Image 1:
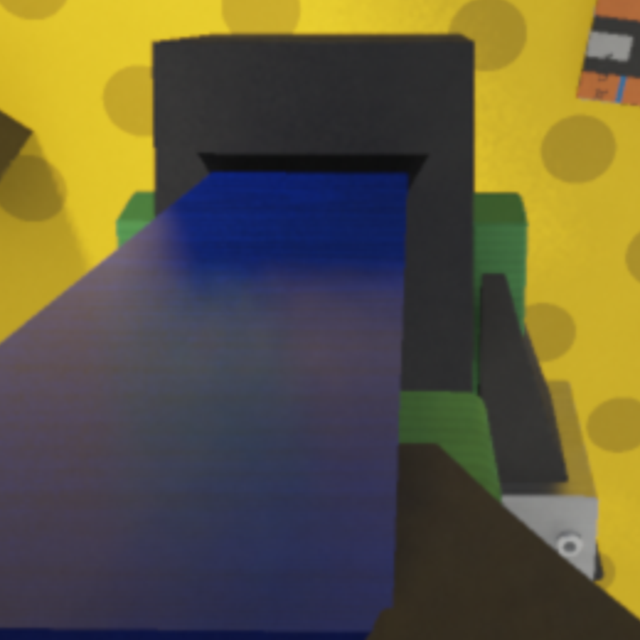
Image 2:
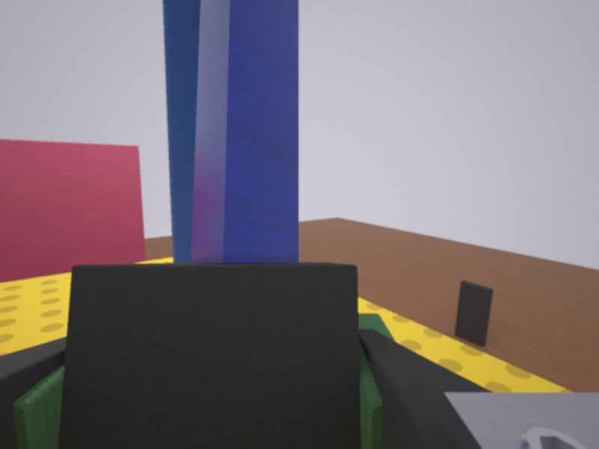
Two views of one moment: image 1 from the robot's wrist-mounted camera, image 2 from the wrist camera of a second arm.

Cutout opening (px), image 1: (313, 220)
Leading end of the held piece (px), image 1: (309, 228)
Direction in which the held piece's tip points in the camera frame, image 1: [0.02, -0.08, 1.00]
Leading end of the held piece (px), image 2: (239, 262)
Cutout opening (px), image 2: (242, 263)
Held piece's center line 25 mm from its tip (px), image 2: (241, 162)
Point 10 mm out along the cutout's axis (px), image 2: (243, 222)
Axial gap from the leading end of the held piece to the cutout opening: 0.2 mm
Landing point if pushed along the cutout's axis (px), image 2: (239, 263)
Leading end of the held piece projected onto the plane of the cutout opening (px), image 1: (309, 228)
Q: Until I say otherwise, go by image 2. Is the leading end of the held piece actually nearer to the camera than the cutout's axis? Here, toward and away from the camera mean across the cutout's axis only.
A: Yes
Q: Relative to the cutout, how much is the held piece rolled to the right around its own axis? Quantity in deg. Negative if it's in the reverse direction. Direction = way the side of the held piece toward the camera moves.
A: 0.0
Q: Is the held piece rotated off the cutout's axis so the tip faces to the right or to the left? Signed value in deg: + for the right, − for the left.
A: 0.0
